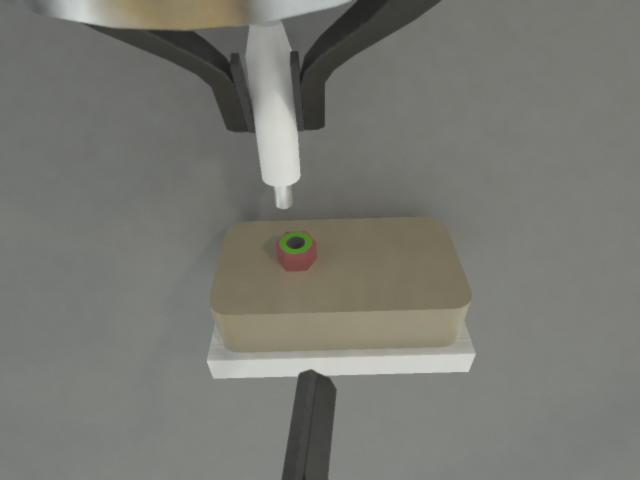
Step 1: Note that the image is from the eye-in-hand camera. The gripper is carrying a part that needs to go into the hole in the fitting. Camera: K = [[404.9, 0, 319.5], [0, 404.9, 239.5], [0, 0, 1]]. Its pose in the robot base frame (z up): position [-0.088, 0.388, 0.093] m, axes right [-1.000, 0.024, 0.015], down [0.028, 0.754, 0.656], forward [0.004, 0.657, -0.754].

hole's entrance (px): (295, 242)
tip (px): (284, 205)
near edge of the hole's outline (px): (296, 249)
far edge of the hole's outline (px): (295, 236)
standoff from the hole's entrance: 10.0 mm
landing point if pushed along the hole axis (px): (286, 229)
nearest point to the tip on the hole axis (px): (293, 218)

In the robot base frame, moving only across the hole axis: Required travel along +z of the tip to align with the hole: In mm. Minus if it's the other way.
6.6

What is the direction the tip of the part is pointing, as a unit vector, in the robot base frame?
[0.00, 1.00, 0.00]

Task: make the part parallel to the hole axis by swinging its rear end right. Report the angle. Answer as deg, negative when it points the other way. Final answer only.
0

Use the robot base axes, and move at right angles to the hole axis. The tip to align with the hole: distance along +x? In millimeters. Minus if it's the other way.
-3.2

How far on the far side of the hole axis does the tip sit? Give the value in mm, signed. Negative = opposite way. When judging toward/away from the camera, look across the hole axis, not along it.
6.9

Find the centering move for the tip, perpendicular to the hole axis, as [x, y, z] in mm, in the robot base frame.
[-3.2, 0.0, 6.6]

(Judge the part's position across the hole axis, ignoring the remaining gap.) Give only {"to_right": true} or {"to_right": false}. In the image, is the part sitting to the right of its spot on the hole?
{"to_right": false}

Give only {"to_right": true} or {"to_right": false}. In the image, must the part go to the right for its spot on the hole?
{"to_right": true}
